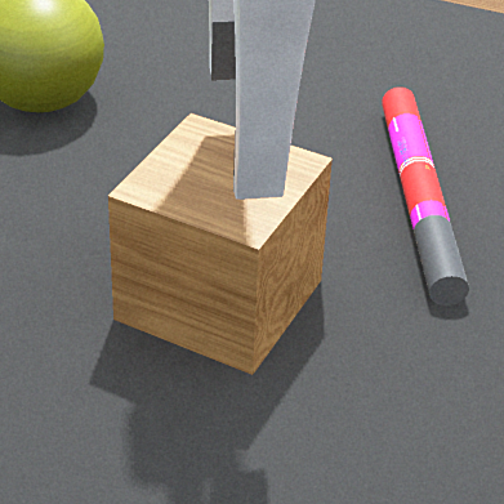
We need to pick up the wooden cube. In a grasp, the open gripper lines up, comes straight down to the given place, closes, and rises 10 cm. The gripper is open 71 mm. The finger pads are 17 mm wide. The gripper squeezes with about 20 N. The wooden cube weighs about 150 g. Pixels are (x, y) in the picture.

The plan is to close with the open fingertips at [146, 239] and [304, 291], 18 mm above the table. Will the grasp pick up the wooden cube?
Yes.
